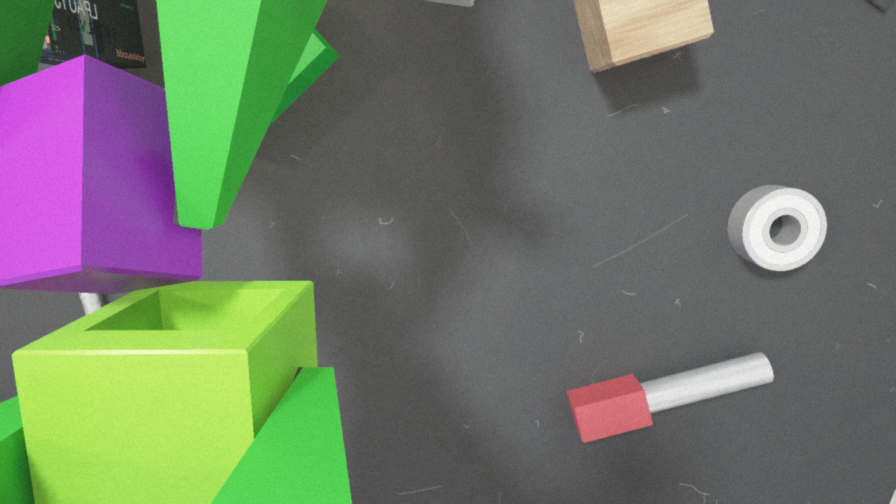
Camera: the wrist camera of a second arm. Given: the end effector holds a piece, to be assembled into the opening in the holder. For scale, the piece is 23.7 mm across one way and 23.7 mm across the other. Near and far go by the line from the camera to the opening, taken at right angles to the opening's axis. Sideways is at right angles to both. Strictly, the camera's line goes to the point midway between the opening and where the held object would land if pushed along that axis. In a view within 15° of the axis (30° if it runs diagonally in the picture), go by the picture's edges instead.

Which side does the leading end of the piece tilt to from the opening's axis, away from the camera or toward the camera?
toward

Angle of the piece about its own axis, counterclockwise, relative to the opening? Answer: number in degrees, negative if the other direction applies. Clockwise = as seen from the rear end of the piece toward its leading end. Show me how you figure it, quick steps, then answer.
Across its leading end, its midline runs from (34,279) to (152,288)
Matched to the opening, that would run from (57,276) to (132,290)
So it's rolled about 22° clockwise
So: -22

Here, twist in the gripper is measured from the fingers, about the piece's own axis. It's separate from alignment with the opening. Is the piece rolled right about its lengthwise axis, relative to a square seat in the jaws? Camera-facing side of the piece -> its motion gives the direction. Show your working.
Across its leading end, its midline runs from (34,279) to (152,288)
Square in the fingers, that would run from (60,276) to (129,290)
So it's rolled about 25° left
So: no

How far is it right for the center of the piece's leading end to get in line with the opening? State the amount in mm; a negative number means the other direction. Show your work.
Leading end at (98,284), opening at (195,307)
Gap along the axis ≈ 5.8 mm
Pushed straight in, it lands at (102,316)
Its miss has a component of 92.9 px left
Scale that way ≈ 6.2 px/mm
Offset = 92.9 / 6.2 = 15.0 mm
So: 15.0

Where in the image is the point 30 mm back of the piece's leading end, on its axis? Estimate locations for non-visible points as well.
(100,121)

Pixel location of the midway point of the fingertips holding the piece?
(90,211)

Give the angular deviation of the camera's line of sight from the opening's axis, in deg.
75 degrees

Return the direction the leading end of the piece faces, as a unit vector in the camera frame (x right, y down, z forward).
[0.08, 0.98, -0.16]

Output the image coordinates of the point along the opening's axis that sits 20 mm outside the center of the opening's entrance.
(185,199)

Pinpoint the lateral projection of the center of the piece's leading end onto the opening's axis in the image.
(192,277)

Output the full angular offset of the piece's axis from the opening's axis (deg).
21 degrees
